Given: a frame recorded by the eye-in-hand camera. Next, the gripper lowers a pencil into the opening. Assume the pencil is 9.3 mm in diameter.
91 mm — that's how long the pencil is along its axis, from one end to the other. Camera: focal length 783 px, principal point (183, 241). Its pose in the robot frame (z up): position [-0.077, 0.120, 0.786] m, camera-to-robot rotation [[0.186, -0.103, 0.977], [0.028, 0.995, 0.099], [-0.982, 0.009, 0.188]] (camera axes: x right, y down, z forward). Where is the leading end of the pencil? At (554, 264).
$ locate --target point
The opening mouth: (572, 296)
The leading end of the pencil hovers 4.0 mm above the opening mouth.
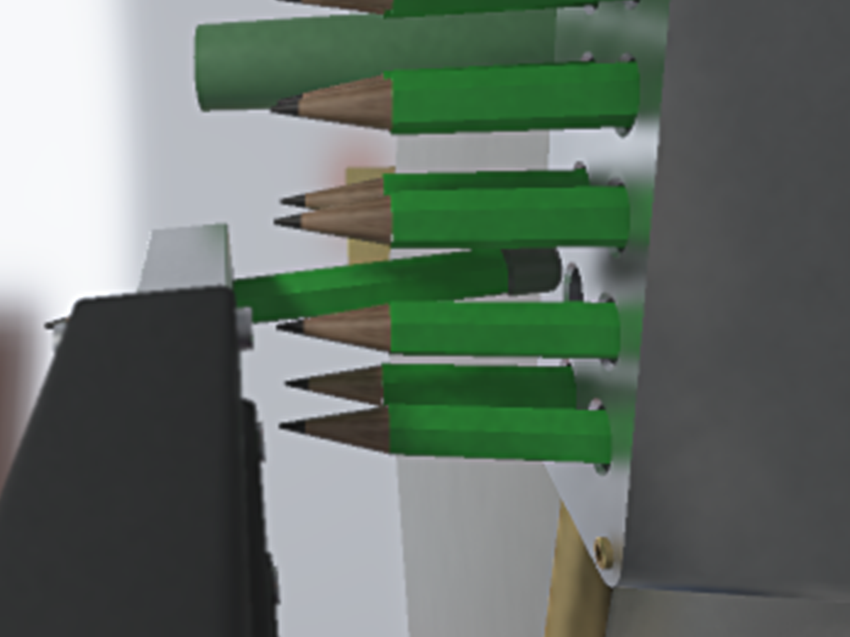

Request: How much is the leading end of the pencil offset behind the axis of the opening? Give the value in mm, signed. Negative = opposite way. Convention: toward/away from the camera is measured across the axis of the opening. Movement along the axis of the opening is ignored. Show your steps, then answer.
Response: Leading end at (554, 264), opening at (572, 296)
Gap along the axis ≈ 4.0 mm
Pushed straight in, it lands at (579, 264)
Its miss has a component of 7.5 px toward the viewer
Scale that way ≈ 1.75 px/mm
Offset = 7.5 / 1.75 = 4.3 mm
So: -4.3

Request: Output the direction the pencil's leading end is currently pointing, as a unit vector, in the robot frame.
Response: [0.09, -0.11, -0.99]

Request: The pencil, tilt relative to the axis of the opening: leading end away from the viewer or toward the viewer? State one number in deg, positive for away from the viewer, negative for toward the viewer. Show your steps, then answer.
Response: If it were straight, the pencil would be seen about 75° from end-on
It's seen about 71° from end-on
Its rear end leans 75 - 71 = 4° toward the viewer, so its leading end points away from the viewer
So: 4

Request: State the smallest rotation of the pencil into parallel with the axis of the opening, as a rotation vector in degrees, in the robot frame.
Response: [6, 5, 0]

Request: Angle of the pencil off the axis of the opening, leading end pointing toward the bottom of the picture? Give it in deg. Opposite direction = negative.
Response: -7

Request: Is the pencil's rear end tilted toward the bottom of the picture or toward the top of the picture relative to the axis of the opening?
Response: down

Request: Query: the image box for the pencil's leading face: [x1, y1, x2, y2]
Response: [546, 243, 562, 285]

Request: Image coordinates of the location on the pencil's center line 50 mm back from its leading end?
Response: (264, 299)

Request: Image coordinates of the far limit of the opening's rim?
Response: (564, 295)

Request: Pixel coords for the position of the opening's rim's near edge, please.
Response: (581, 296)

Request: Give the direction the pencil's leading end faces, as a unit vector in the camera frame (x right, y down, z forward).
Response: [0.99, -0.13, -0.11]

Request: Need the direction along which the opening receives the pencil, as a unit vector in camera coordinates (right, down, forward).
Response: [0.98, -0.01, -0.19]

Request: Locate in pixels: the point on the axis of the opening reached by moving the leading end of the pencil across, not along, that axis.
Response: (548, 296)

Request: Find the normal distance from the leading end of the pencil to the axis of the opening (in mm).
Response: 7.0 mm
